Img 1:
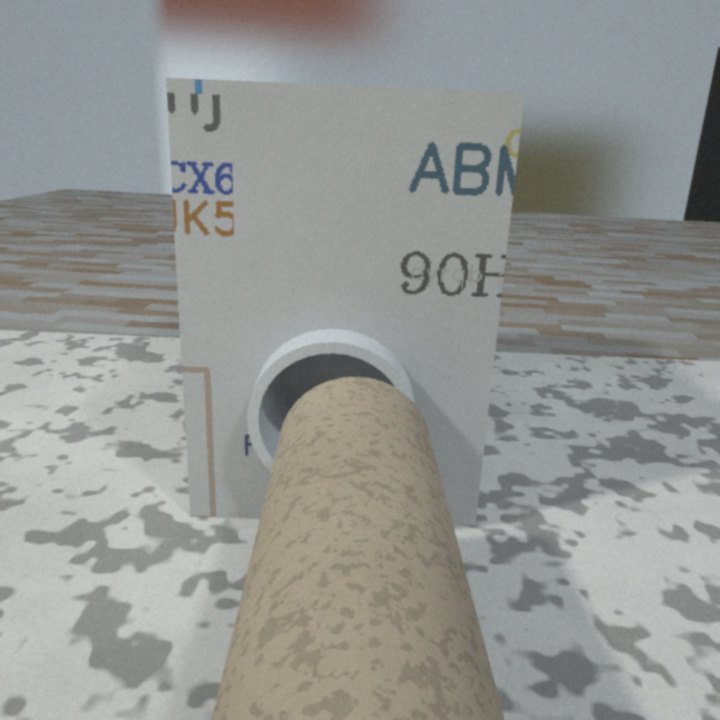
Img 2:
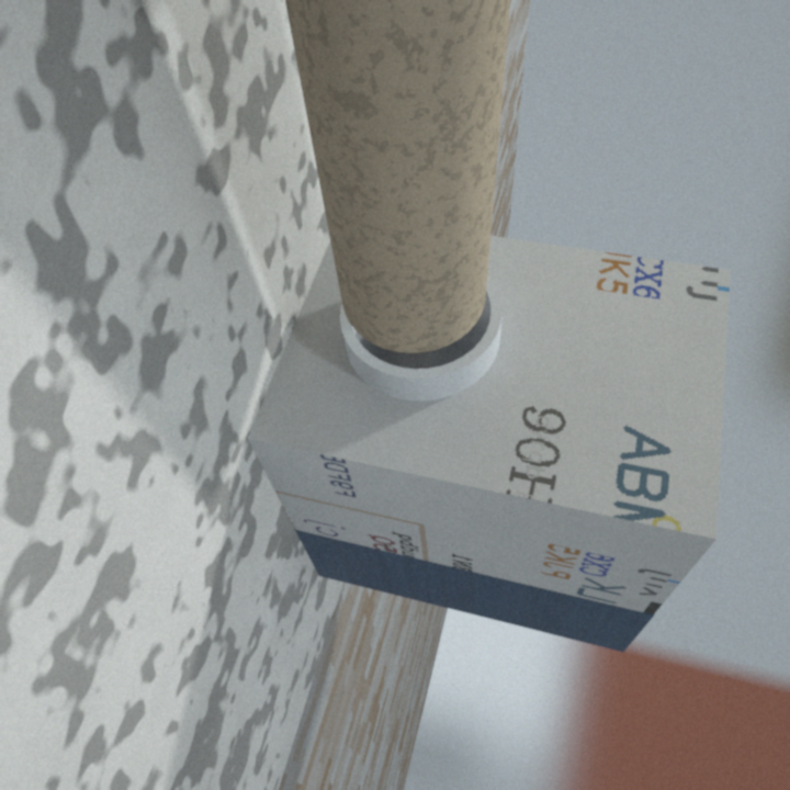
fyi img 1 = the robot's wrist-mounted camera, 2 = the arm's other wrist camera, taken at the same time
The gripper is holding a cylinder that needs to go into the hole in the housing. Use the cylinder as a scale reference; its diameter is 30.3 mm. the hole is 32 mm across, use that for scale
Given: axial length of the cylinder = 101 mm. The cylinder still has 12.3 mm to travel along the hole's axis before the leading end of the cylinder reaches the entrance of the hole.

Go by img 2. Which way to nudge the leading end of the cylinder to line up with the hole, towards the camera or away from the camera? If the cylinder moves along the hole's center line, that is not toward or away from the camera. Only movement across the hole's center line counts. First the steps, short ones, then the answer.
Img 2: leading end at [413, 293], hole at [420, 310]
Img 1: leading end at [354, 447], hole at [331, 422]
Let g be the gap along the axis, d the offset away from img 2's camera, and s the offset to the right in img 2
s ≈ -1.2 mm
In img 2 it looks 3.8 mm out along the axis: 0.62 g + 0.78 d = 3.8
In img 1 it looks 5.0 mm across the axis (right is positive): -0.93 d - 0.37 s = 5.0
Solving: g = 12.3 mm, d = -4.9 mm
Answer: away
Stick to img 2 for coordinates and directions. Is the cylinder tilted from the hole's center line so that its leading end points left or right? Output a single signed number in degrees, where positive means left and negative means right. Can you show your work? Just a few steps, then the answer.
Leading end at [413, 293]
50 mm back along its center line: [402, 85]
If it were straight, that would be at [394, 81]
The difference has a component of 7.5 px right
At about 6.6 px/mm, that's 7.5 / 6.6 = 1.1 mm
Its rear end leans asin(1.1 / 50) = 1° that way, so its leading end points left
Answer: 1
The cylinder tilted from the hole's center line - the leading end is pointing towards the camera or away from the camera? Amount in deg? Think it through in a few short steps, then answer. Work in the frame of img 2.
Leading end at [413, 293]
50 mm back along its center line: [402, 85]
If it were straight, that would be at [394, 81]
The difference has a component of 4.1 px towards the camera
At about 4.12 px/mm, that's 4.1 / 4.12 = 1.0 mm
Its rear end leans asin(1.0 / 50) = 1° that way, so its leading end points away from the camera
Answer: away, 1°
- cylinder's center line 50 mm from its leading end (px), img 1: [356, 617]
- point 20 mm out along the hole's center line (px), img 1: [327, 467]
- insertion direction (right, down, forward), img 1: [0.00, -0.34, 0.94]
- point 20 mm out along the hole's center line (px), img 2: [415, 249]
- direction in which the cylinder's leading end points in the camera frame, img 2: [0.05, 0.51, 0.86]
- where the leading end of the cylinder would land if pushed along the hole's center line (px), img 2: [416, 328]
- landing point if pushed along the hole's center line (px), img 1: [355, 421]
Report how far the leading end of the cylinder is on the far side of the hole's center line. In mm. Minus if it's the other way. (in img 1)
-0.5
